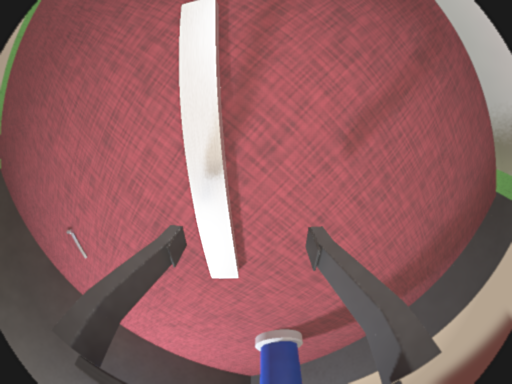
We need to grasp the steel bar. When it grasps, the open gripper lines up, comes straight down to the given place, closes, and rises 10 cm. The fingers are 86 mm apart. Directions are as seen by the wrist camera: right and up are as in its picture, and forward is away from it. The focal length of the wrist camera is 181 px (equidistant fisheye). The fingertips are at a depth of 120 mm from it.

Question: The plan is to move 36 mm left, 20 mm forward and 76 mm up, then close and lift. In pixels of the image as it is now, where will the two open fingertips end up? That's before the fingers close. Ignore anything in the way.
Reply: (158, 142) and (255, 136)

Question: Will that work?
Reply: Yes

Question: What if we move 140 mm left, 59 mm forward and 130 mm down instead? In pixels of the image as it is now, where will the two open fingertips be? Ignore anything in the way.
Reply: (125, 302) and (175, 316)

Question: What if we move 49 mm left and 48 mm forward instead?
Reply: (160, 222) and (241, 225)
